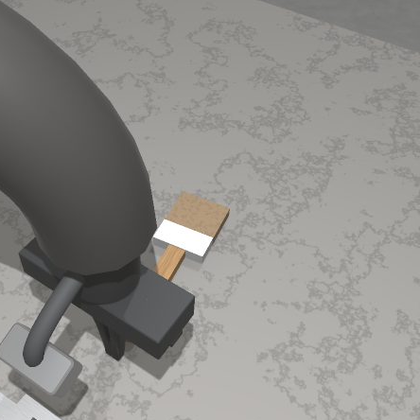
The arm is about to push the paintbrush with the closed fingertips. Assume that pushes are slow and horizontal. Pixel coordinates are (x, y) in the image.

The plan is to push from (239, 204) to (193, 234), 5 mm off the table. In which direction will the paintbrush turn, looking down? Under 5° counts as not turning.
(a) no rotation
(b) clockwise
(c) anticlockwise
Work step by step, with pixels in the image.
In the image, it goes mostly left.
The center of mass is at (178, 248).
The push's line passes through the center of mass.
Pushing left, through the center of mass, slides it with almost no turn.
Answer: a
